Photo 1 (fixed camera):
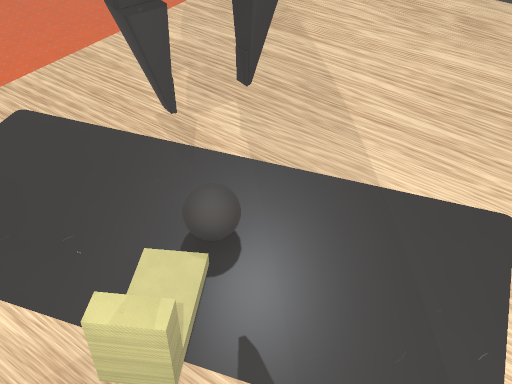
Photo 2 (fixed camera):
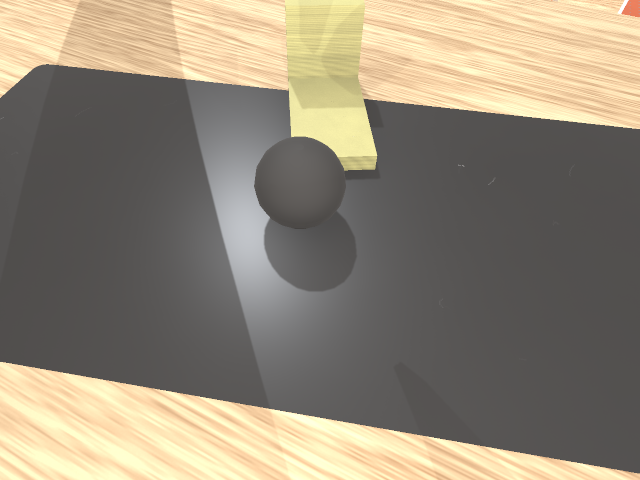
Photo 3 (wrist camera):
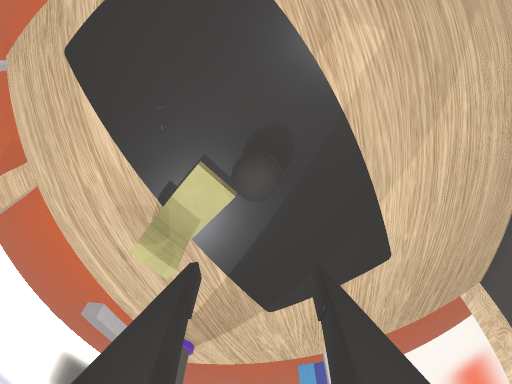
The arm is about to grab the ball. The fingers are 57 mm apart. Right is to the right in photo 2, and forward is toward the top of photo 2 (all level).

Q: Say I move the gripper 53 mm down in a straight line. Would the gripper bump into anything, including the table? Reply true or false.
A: false
